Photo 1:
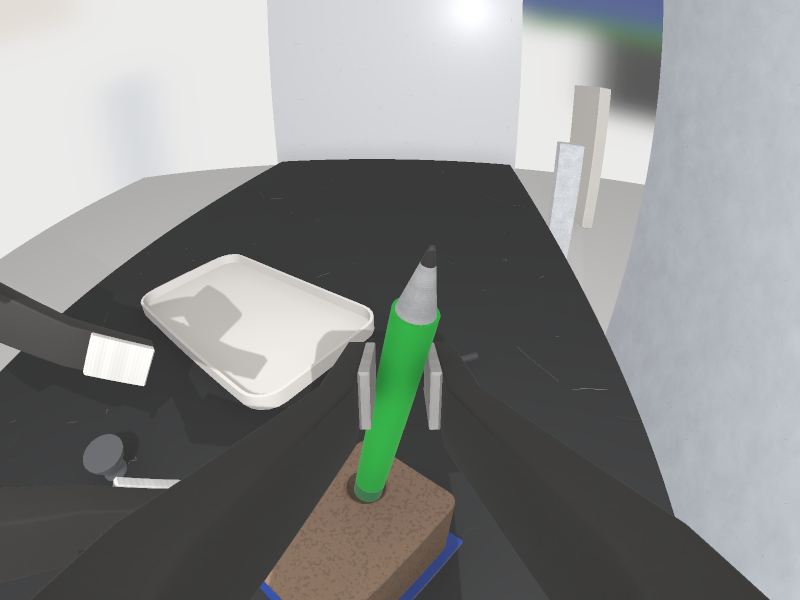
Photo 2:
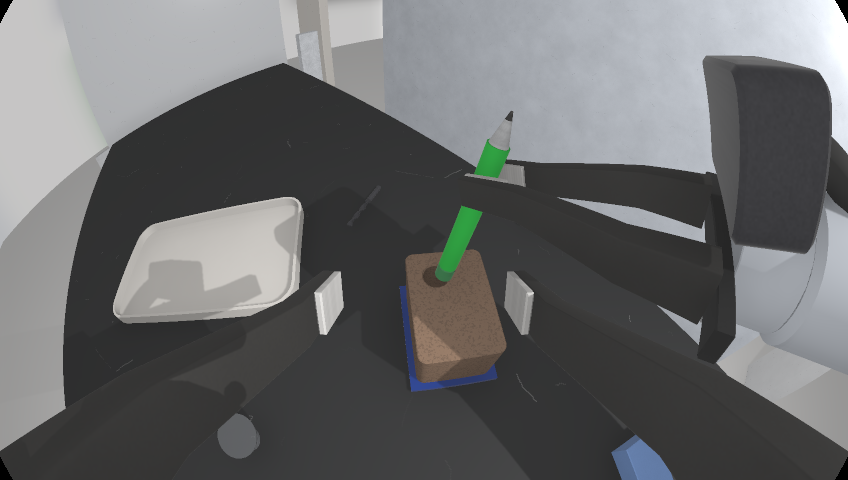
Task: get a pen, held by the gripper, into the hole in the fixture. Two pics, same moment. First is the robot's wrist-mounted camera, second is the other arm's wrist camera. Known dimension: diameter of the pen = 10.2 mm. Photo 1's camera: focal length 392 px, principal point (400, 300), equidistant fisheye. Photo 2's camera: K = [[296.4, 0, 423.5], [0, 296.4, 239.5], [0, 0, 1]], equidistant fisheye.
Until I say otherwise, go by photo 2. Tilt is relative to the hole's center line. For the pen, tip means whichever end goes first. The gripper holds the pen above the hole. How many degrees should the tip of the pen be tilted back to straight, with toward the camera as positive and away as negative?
-6°
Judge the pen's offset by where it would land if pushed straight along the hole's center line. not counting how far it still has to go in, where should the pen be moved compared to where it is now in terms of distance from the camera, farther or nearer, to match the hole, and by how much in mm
farther, 1 mm
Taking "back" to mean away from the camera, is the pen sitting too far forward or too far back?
too far forward
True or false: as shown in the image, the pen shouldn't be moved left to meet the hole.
False
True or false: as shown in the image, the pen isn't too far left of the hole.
True
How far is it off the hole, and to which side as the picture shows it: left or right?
4 mm to the right
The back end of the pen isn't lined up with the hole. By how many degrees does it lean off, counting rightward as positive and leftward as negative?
+10°
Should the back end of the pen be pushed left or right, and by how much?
Left, 10°
